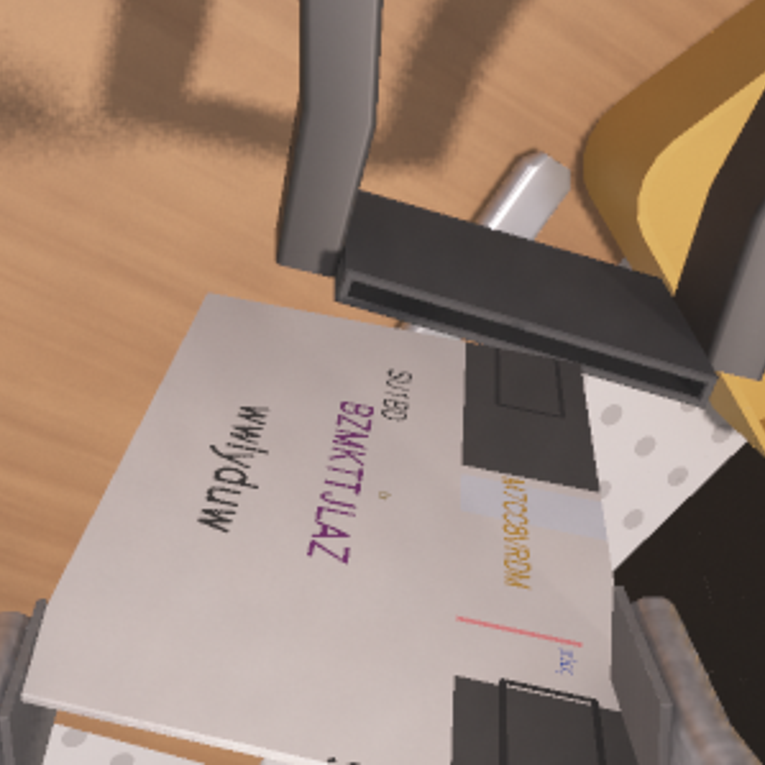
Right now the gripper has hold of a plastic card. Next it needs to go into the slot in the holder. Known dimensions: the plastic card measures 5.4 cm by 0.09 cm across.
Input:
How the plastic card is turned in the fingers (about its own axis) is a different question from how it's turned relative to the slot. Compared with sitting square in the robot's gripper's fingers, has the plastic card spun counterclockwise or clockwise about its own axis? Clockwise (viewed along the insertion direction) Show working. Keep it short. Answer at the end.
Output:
Across its tip, its midline runs from (217, 296) to (570, 364)
Square in the fingers, that would run from (215, 325) to (573, 334)
So it's rolled about 10° clockwise
Final answer: Clockwise

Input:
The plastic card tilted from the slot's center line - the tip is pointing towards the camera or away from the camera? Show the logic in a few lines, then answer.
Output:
Tip at (390, 329)
50 mm back along its center line: (358, 523)
If it were straight, that would be at (410, 537)
The difference has a component of 21.1 px towards the camera
At about 8.02 px/mm, that's 21.1 / 8.02 = 2.6 mm
Its rear end leans asin(2.6 / 50) = 3° that way, so its tip points away from the camera
Final answer: Away

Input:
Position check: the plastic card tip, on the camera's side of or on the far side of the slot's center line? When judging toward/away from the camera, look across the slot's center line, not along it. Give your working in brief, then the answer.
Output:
Tip at (390, 329), slot at (527, 340)
Gap along the axis ≈ 8.2 mm
Pushed straight in, it lands at (388, 305)
Its miss has a component of 60.2 px towards the camera
Scale that way ≈ 6.05 px/mm
Offset = 60.2 / 6.05 = 10.0 mm
Final answer: Camera's side

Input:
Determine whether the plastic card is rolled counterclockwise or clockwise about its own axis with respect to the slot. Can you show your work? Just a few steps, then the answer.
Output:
Across its tip, its midline runs from (217, 296) to (570, 364)
Matched to the slot, that would run from (222, 271) to (562, 388)
So it's rolled about 9° counterclockwise
Final answer: Counterclockwise

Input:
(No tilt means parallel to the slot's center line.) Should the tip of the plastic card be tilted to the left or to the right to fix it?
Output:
The tip should be tilted to the left.
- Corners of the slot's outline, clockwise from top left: (352, 281), (706, 384), (699, 399), (347, 296)
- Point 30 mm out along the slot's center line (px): (560, 447)
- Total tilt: 7°
